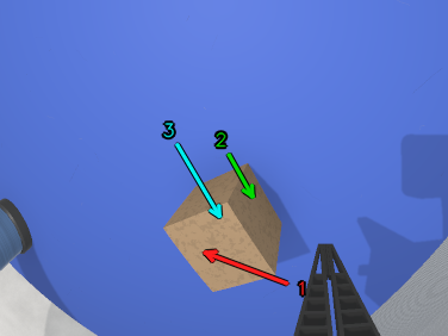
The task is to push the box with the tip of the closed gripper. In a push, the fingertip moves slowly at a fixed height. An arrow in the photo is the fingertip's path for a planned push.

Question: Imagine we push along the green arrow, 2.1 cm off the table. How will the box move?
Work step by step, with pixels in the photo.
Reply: The push goes from (229, 154) to (252, 196).
In the photo, it goes mostly down.
The center of mass is at (229, 226). Projected to the push's height, it's at (233, 217).
The push's line passes right of the center of mass.
Pushing down, right of the center of mass, turns it clockwise.
Answer: It slides, and turns clockwise by about 25° (seen from above).
